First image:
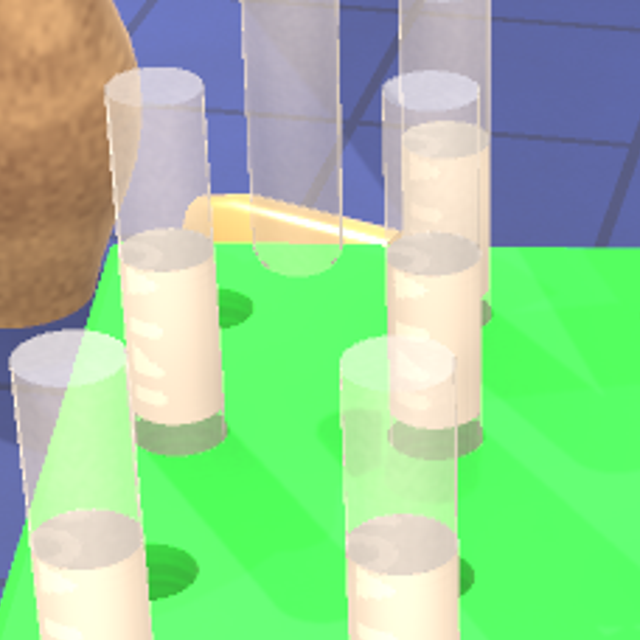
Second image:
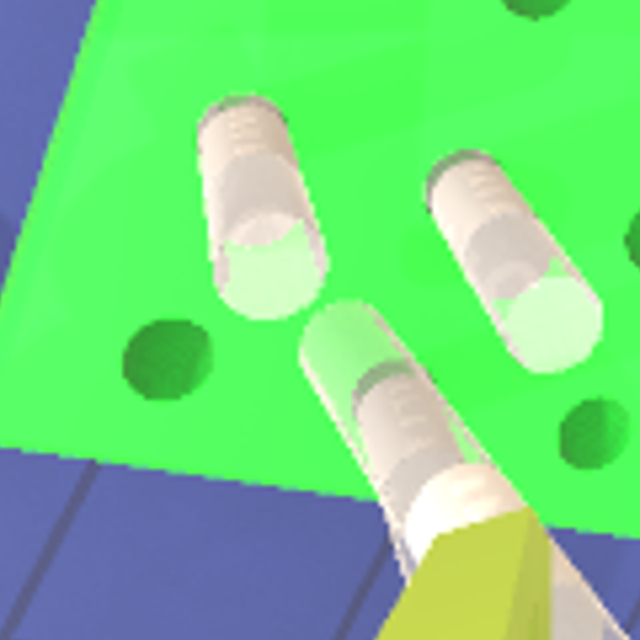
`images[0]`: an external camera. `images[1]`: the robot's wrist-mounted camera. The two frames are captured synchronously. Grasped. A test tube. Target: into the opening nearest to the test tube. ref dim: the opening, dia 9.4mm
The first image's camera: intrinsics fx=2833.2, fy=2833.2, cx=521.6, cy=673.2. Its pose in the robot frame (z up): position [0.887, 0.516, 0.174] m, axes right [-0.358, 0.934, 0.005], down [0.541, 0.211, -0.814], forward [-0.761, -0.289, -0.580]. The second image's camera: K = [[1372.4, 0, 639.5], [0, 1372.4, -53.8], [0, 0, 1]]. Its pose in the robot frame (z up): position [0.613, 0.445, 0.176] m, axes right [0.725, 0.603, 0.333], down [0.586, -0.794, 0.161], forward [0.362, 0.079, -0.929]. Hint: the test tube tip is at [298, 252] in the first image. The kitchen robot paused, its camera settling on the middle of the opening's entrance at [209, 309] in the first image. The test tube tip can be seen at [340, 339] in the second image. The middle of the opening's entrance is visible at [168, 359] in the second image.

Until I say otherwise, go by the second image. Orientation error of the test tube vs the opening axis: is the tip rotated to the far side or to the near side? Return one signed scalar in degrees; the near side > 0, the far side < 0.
3
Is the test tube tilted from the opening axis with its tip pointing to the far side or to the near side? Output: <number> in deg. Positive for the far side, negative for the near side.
-3
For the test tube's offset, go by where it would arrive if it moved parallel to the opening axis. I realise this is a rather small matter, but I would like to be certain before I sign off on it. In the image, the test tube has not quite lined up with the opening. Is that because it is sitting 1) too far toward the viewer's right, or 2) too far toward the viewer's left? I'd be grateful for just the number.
1
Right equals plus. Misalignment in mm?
16.6 mm
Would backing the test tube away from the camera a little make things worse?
No
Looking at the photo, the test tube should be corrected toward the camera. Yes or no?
No
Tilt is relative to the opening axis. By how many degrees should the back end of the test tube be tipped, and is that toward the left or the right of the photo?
9°, toward the left.
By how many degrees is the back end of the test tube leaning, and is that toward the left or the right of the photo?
9°, toward the right.
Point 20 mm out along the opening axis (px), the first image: [197, 130]
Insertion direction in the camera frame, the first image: [0.00, 0.81, 0.58]
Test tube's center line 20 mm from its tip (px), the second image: [408, 439]
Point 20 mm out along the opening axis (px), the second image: [172, 457]
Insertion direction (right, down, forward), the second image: [-0.33, -0.16, 0.93]
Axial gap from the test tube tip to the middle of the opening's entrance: 13.5 mm
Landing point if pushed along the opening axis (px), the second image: [324, 286]
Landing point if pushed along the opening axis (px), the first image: [303, 373]
